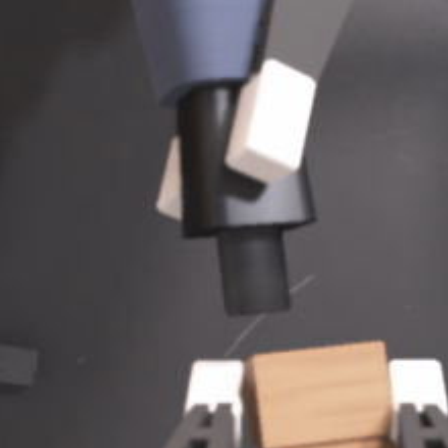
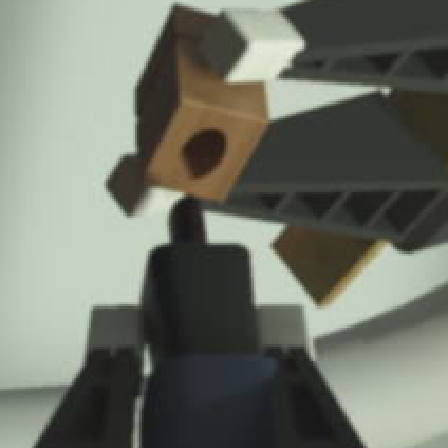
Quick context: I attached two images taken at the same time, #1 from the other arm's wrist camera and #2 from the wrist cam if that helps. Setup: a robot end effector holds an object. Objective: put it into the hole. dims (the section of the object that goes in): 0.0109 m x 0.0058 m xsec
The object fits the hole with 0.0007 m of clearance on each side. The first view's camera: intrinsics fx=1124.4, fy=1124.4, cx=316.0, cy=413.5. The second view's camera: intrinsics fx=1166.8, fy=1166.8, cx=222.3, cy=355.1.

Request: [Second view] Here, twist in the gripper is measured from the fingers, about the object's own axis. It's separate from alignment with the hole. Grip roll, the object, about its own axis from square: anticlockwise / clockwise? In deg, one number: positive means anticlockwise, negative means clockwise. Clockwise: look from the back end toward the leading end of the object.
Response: -9
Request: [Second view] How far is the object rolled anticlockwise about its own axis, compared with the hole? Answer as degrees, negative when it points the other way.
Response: 13
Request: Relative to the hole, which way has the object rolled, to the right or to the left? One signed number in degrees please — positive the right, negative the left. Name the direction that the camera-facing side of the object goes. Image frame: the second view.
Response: -13
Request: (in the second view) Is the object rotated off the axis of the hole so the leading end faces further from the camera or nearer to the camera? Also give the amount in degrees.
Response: nearer, 1 deg
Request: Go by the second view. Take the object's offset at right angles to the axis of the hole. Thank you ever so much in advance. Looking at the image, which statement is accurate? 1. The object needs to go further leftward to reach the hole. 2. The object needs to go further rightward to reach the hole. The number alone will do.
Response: 2
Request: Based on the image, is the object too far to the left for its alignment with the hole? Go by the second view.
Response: Yes
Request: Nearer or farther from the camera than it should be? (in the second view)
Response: farther
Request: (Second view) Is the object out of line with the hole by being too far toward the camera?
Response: No
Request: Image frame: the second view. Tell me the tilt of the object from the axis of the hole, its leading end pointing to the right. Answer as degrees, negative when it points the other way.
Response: -3
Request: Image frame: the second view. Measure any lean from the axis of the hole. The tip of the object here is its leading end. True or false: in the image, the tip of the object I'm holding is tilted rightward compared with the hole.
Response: False
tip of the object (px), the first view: (258, 313)
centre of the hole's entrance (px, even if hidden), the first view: (310, 351)
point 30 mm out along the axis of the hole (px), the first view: (287, 163)
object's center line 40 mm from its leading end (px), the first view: (229, 56)
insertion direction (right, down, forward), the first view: [0.12, 0.99, 0.01]
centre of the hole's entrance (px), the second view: (201, 154)
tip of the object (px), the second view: (185, 215)
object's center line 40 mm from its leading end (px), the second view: (213, 428)
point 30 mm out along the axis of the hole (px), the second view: (213, 303)
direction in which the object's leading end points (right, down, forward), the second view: [-0.12, -0.84, 0.53]
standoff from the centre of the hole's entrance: 6.9 mm
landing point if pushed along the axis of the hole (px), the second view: (183, 183)
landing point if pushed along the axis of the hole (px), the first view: (264, 356)
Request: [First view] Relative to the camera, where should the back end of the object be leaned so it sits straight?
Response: Away from the camera
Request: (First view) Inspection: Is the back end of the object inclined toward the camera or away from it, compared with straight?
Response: The back end is inclined 3° toward the camera.
